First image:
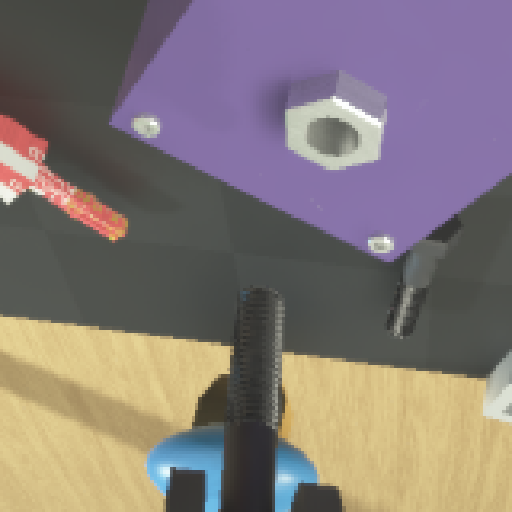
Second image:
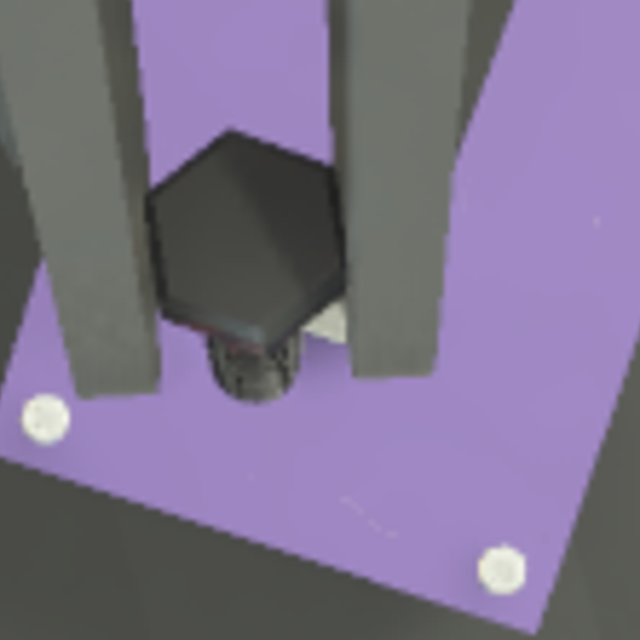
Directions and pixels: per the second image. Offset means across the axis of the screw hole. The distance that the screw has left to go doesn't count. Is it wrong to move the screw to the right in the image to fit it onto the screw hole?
No
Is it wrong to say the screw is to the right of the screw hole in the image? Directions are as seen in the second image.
Yes
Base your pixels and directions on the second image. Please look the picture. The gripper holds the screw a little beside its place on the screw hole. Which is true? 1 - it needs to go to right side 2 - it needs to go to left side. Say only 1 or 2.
1
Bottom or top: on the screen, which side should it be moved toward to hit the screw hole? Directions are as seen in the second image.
top
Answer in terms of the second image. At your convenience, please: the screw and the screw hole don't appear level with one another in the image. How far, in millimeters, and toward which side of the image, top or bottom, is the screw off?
Toward the bottom, 8 mm
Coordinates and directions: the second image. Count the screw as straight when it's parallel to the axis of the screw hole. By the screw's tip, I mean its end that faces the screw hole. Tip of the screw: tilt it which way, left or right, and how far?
6° to the right
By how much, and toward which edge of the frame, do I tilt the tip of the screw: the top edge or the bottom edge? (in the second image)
14° toward the top edge
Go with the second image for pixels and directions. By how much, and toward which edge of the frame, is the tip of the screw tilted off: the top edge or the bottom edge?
14° toward the bottom edge
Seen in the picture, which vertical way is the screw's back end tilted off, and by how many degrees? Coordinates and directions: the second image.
Up, 14°
